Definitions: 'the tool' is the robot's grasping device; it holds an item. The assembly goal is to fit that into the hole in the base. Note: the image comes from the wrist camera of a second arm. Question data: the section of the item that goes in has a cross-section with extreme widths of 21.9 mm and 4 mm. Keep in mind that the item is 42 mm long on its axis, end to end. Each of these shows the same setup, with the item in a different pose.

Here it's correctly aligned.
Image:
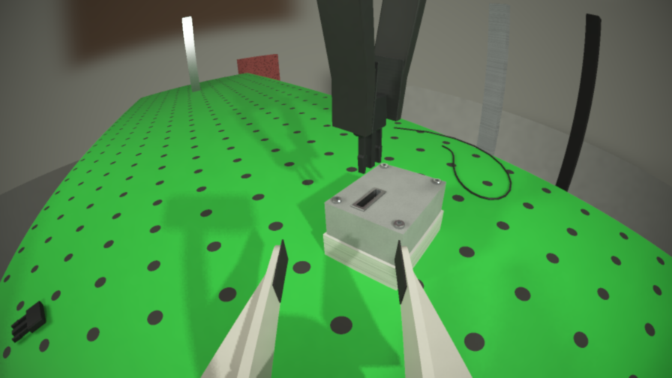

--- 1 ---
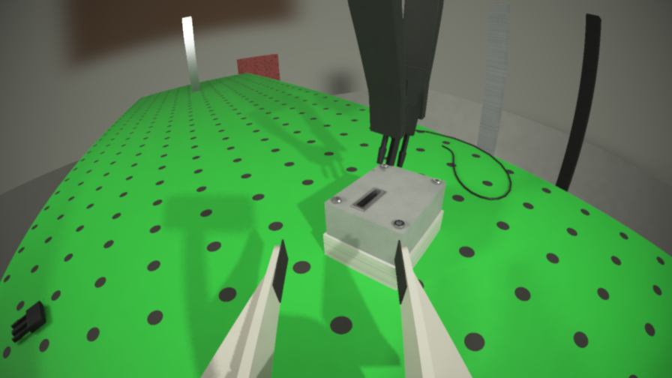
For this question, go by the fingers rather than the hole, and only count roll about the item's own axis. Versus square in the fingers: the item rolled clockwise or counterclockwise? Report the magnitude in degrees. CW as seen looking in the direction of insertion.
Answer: clockwise, 26°

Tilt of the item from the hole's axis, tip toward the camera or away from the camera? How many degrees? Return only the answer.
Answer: toward, 18°

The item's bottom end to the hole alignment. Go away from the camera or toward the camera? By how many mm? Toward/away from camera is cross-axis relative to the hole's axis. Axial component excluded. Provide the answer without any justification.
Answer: toward, 18.7 mm

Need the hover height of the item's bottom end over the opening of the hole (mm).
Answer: 14.2 mm

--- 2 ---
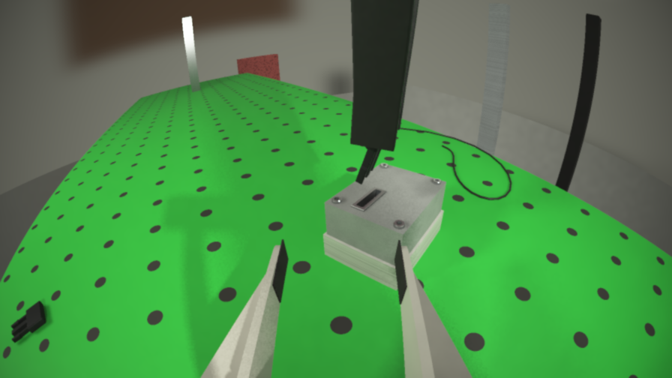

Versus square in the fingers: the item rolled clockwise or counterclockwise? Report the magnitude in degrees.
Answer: clockwise, 9°

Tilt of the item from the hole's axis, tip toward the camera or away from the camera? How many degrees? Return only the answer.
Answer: away, 7°

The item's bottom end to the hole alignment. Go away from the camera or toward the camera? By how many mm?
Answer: away, 4.9 mm

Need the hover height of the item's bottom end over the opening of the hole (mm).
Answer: 18.5 mm

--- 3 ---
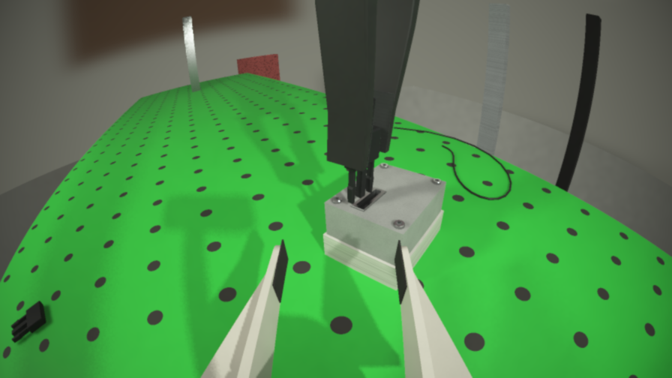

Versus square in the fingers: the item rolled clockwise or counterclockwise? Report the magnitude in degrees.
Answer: clockwise, 13°

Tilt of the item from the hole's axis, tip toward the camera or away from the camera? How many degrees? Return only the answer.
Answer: 0°

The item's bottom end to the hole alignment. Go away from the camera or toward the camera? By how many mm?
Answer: away, 3.8 mm

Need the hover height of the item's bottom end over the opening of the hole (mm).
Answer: 3.2 mm

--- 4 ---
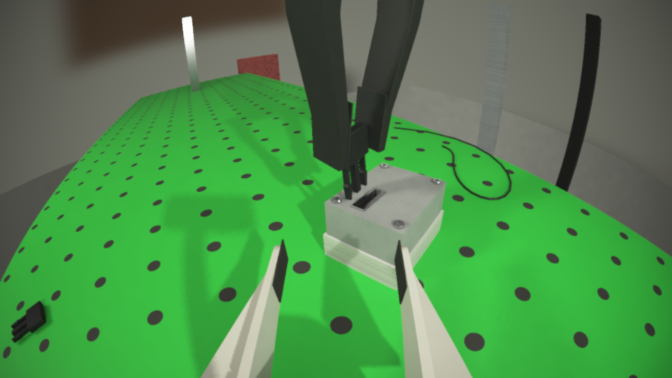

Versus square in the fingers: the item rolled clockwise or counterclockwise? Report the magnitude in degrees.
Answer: counterclockwise, 8°

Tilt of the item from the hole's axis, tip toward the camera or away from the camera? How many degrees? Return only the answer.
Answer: away, 5°

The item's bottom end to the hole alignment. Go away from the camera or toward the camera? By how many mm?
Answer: toward, 3.7 mm

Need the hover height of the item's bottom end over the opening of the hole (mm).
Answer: 2.4 mm

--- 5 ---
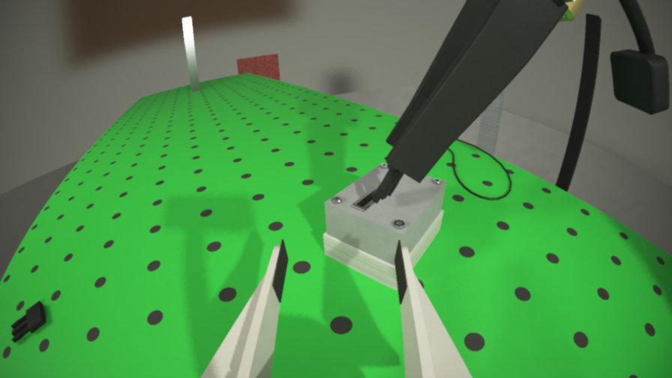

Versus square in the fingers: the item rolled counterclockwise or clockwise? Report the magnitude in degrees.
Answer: clockwise, 29°

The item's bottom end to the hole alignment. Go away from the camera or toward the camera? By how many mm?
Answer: away, 5.8 mm

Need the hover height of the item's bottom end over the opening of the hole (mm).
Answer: 4.1 mm

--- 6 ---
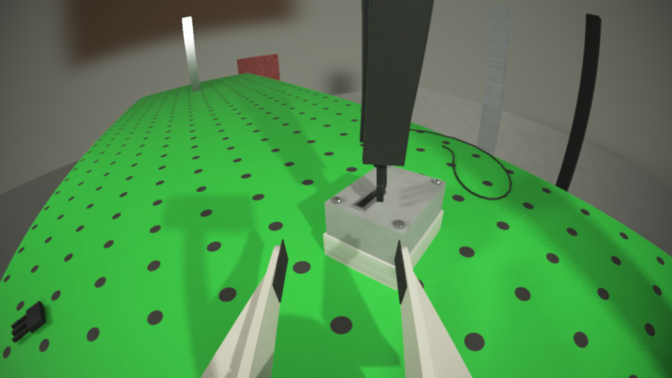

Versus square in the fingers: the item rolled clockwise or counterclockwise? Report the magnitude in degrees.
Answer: clockwise, 13°

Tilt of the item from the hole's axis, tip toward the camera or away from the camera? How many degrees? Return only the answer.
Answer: toward, 1°

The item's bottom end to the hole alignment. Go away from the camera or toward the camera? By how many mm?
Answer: away, 4.7 mm

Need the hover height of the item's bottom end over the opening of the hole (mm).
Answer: 6.2 mm

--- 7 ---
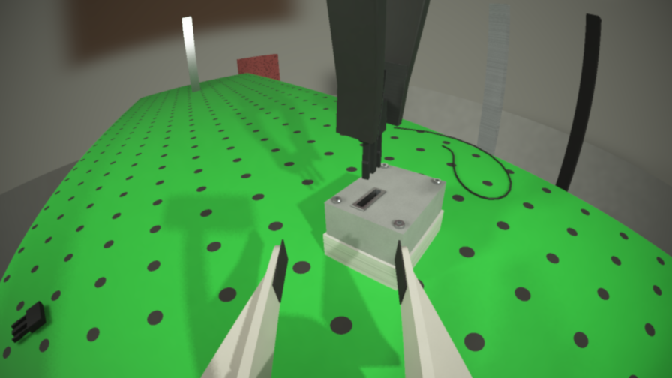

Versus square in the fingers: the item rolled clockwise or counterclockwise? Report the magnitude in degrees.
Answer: counterclockwise, 4°

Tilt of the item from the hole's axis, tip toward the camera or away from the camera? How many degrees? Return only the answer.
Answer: 0°

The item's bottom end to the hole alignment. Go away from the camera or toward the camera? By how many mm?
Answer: away, 1.6 mm

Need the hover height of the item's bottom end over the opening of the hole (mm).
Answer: 18.8 mm
